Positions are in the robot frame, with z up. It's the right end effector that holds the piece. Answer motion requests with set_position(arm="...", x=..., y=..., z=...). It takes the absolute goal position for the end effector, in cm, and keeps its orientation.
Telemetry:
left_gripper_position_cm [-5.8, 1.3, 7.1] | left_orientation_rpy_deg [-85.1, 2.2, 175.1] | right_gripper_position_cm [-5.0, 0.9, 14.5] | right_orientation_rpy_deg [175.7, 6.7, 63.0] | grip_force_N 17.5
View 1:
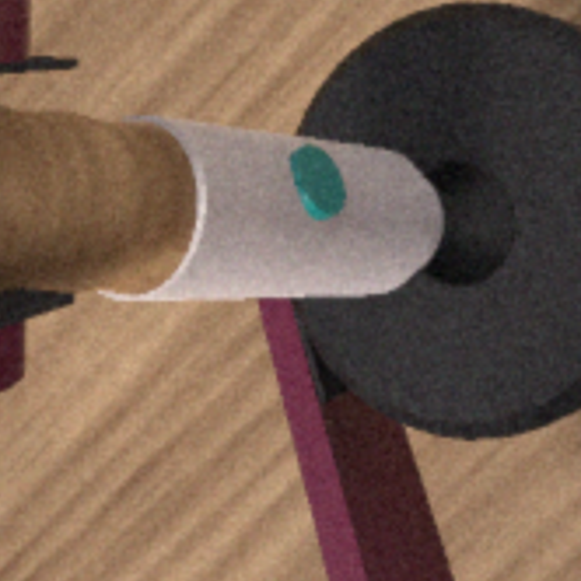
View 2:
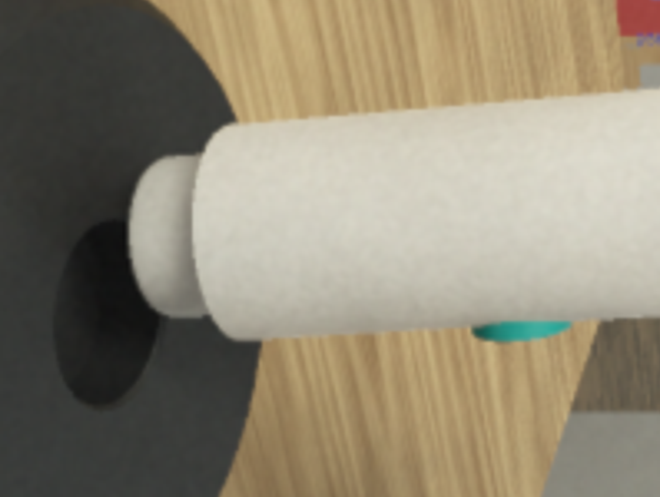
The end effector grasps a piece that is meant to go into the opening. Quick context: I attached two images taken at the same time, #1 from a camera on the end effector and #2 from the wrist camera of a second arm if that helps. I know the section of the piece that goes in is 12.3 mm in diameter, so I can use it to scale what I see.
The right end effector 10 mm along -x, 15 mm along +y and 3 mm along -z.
set_position(arm="right", x=-6.0, y=2.4, z=14.2)
